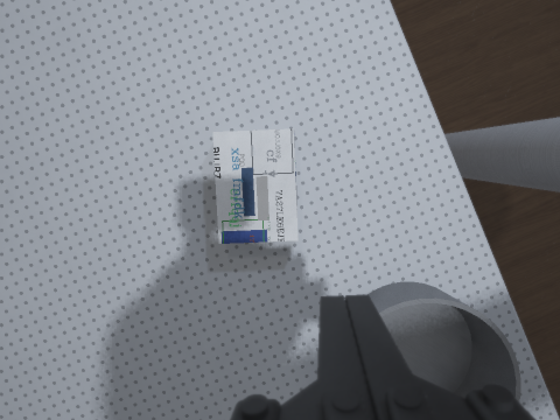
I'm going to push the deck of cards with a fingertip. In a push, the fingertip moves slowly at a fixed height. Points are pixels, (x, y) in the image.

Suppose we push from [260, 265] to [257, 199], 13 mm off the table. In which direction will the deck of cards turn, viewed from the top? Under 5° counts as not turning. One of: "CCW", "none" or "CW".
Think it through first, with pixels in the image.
In the image, it goes mostly up.
The center of mass is at [257, 185].
The push's line passes through the center of mass.
Pushing up, through the center of mass, slides it with almost no turn.
Answer: none
